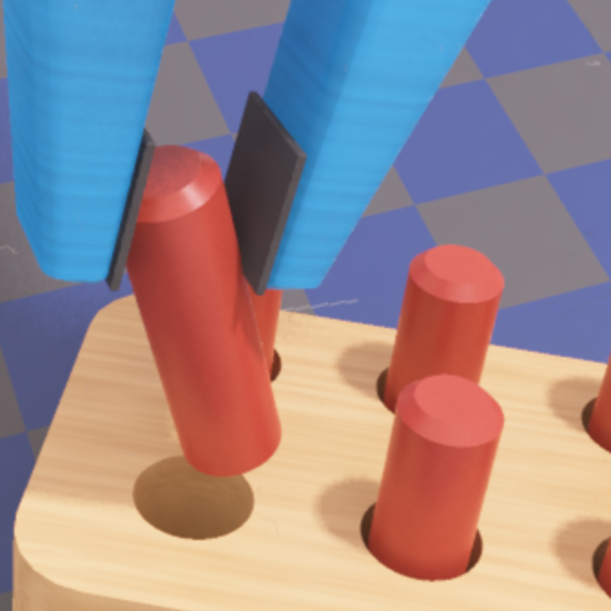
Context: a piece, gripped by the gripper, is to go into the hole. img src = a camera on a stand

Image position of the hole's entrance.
(193, 496)

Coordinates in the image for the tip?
(234, 447)

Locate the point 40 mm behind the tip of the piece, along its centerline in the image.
(175, 232)

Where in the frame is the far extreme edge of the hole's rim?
(199, 455)

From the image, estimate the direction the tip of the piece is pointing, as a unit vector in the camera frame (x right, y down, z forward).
[0.19, 0.74, 0.65]

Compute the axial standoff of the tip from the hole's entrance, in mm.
8 mm

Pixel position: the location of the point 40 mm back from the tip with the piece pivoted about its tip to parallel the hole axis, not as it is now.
(264, 208)

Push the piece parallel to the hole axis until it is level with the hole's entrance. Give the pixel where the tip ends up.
(228, 489)

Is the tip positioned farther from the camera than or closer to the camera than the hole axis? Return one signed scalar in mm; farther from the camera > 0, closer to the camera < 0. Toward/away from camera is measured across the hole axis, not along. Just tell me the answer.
+2

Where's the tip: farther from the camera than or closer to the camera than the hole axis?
Farther

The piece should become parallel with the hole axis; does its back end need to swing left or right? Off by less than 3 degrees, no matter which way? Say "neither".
Right

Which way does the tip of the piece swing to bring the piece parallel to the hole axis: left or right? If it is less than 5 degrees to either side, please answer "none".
Left

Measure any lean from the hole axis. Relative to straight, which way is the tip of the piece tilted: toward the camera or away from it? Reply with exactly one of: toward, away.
away
